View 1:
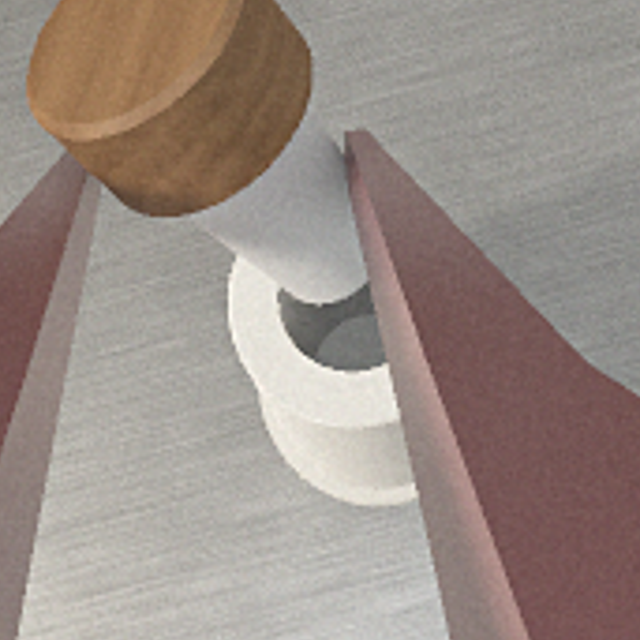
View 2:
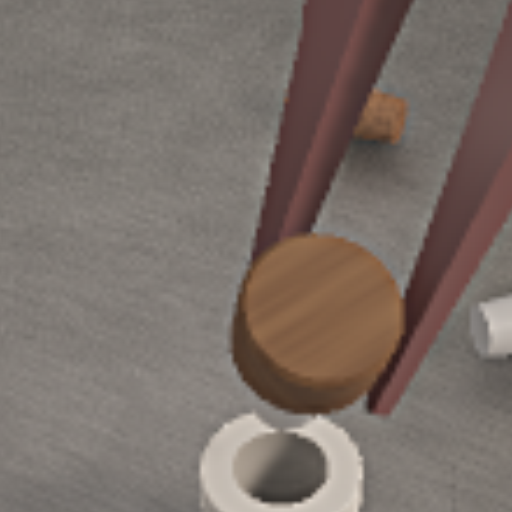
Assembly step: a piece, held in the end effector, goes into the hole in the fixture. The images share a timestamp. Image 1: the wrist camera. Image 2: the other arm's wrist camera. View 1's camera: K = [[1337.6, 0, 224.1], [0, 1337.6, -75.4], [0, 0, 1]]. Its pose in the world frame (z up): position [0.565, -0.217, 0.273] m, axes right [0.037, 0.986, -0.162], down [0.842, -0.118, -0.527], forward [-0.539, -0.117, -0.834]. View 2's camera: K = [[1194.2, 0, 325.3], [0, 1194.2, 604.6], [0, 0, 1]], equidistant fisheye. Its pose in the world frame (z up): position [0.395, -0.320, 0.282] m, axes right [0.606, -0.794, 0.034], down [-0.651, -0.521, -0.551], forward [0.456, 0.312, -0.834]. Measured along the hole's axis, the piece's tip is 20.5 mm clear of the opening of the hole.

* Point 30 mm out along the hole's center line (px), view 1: [328, 214]
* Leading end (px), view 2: [285, 394]
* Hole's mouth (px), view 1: [350, 296]
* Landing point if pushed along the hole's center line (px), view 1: [347, 301]
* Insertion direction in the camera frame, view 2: [-0.03, 0.55, 0.83]
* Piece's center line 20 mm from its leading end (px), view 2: [300, 358]
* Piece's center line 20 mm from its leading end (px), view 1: [245, 153]
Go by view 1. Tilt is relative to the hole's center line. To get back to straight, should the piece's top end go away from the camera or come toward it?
Toward
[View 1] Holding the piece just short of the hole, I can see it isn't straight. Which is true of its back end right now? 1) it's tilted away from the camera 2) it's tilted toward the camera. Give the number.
1
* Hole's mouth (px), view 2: [280, 467]
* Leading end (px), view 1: [332, 249]
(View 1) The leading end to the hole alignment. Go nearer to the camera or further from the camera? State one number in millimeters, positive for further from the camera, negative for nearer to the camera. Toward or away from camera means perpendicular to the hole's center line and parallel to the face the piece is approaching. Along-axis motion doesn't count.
0.5
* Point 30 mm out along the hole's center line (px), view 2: [281, 358]
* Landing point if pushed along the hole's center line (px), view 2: [284, 466]
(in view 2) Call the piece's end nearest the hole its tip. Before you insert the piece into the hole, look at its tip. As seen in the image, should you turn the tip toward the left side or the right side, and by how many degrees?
The right side, 7 degrees
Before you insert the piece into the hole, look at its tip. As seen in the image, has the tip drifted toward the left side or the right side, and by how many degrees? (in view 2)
The left side, 7 degrees
